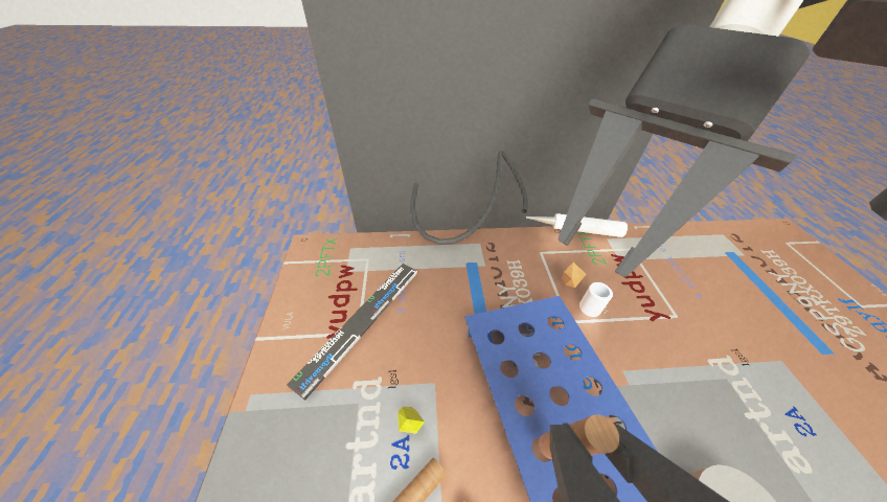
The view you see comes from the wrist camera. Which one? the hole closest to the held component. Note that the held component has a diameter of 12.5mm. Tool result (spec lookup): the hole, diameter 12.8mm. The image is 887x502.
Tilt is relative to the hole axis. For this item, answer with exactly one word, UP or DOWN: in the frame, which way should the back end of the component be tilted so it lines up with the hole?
UP
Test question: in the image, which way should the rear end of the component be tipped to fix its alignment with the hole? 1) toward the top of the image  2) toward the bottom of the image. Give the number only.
1
